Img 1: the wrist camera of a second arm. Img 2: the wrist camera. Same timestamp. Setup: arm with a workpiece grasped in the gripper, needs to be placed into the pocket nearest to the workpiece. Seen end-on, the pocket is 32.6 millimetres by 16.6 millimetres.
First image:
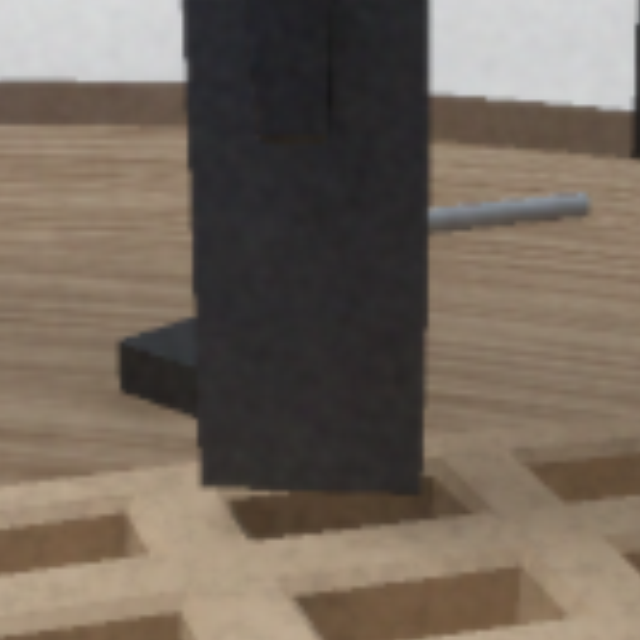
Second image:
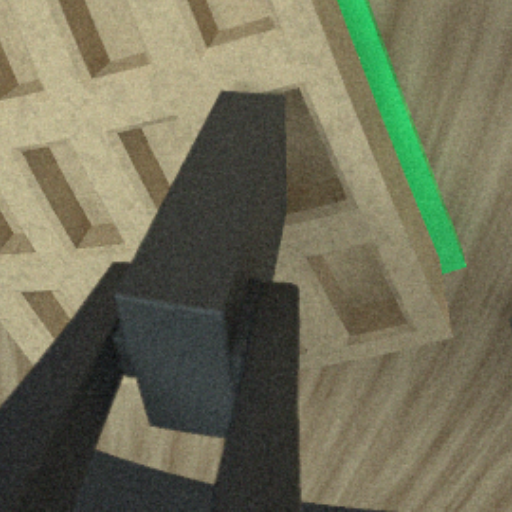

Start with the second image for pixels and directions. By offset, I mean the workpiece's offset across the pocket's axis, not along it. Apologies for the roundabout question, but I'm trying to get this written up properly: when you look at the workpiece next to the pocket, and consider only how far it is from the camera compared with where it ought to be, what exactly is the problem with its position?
It's too close to the camera
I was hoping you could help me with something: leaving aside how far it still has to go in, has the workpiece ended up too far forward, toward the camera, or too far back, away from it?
forward
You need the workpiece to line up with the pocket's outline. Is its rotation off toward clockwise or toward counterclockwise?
It's off toward clockwise.
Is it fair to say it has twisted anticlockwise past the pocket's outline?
No
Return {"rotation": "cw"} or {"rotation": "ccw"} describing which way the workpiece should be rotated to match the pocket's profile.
{"rotation": "ccw"}
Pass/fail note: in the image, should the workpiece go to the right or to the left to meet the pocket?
To the right
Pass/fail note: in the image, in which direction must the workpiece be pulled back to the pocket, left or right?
Right
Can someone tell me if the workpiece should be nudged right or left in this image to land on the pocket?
It should be nudged right.
